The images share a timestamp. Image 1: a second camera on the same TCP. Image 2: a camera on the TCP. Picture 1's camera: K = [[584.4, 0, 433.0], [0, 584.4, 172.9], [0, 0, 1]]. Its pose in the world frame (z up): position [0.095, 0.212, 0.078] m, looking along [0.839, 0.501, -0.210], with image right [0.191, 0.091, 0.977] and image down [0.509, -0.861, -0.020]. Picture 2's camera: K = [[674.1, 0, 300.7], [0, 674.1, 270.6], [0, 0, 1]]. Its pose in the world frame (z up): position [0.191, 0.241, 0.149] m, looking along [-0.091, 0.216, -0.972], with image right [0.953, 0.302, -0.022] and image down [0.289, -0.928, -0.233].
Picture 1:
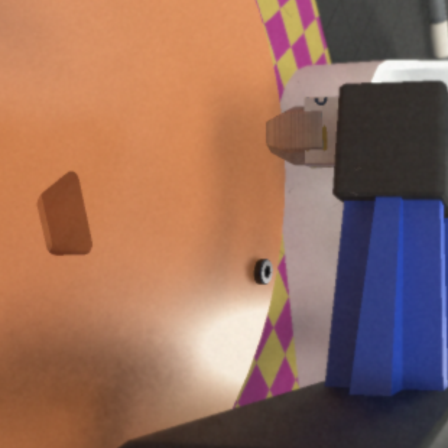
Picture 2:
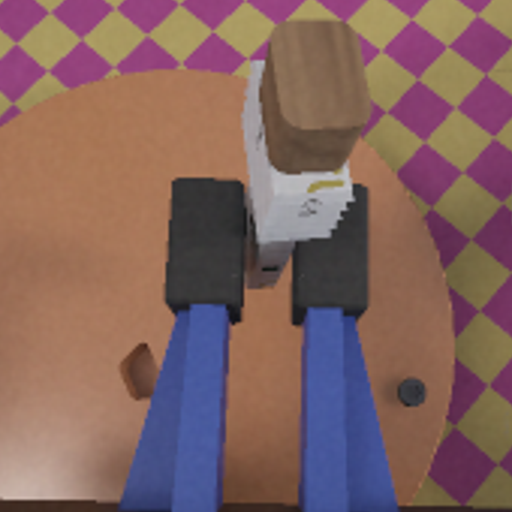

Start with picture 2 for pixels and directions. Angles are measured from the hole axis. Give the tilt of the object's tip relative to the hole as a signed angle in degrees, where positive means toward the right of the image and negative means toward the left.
-11.0°
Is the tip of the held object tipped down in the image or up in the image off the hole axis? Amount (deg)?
Down, 3.6°
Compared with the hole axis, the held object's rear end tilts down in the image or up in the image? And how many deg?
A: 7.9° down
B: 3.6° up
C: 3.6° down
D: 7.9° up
B
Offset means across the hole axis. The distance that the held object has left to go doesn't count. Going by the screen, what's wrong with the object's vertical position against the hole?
It's high
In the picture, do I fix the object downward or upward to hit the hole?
Fix it downward in the picture.
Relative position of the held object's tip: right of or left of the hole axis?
Right
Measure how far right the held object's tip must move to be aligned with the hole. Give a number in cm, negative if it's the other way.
-2.34
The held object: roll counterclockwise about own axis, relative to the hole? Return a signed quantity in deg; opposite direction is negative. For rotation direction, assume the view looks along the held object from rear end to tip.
-18.5
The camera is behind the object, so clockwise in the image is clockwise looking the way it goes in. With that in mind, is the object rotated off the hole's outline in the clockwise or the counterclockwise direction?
It's rotated off in the clockwise direction.
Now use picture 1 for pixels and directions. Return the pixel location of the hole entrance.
(64, 218)
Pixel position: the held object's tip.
(269, 134)
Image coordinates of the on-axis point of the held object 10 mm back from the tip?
(326, 132)
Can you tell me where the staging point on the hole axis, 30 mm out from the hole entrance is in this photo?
(272, 217)
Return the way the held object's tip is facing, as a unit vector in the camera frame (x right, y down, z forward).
[-1.00, 0.04, 0.01]
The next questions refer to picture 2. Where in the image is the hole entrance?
(141, 374)
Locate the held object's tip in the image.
(252, 267)
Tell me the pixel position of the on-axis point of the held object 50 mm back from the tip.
(298, 136)
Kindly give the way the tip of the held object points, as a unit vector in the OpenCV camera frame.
[-0.17, 0.29, 0.94]
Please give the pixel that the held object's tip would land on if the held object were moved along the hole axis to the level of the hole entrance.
(259, 285)
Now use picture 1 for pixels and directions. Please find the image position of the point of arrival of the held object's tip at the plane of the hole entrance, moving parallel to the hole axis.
(188, 137)
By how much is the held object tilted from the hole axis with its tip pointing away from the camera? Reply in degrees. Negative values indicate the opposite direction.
-11.6
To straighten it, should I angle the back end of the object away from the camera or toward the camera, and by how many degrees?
Toward the camera, 11.6 degrees
